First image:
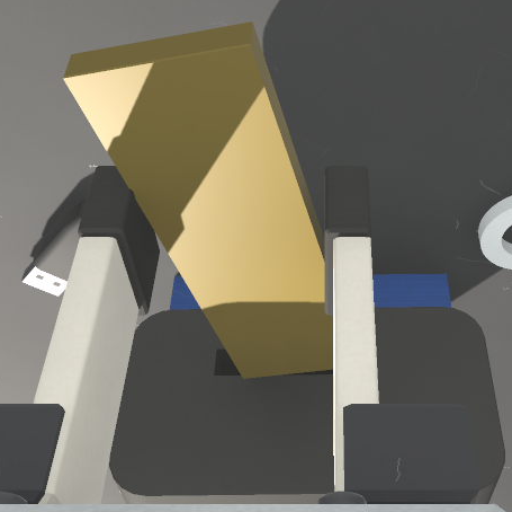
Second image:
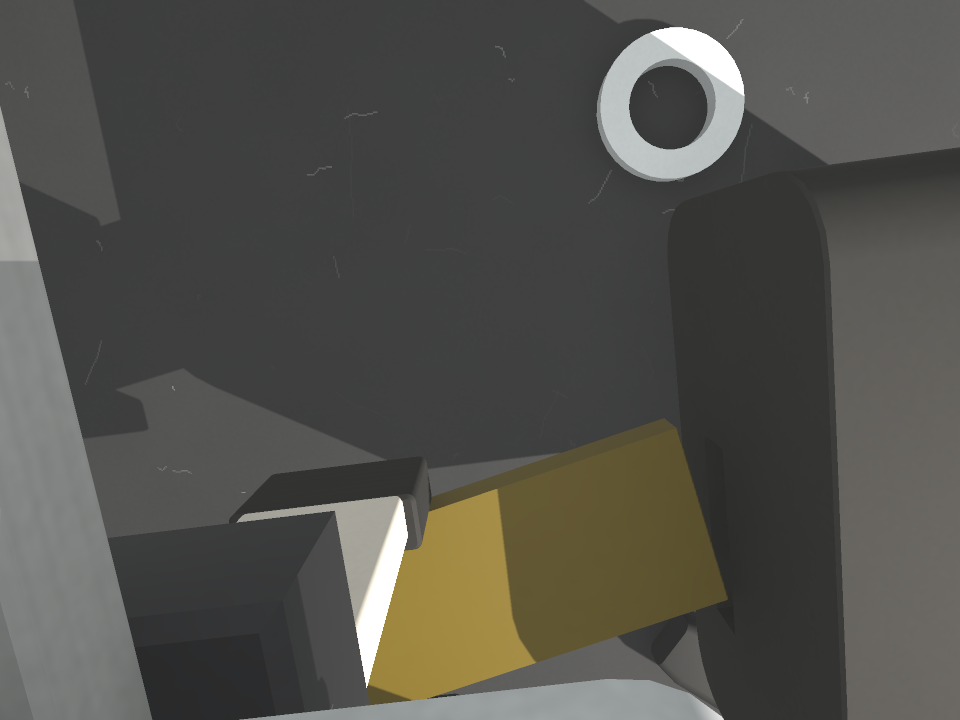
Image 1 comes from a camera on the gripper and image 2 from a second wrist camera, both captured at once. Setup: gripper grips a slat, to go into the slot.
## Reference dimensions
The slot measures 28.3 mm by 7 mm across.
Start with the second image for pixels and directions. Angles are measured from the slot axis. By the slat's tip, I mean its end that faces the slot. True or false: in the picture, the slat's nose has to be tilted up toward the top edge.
False
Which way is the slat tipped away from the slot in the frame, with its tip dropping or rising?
rising
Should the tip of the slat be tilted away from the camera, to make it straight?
Yes
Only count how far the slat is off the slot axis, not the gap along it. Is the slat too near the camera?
Yes
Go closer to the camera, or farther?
Farther.
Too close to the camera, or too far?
Too close.
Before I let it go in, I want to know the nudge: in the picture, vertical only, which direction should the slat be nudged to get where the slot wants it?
Down
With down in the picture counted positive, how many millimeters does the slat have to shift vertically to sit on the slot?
4 mm
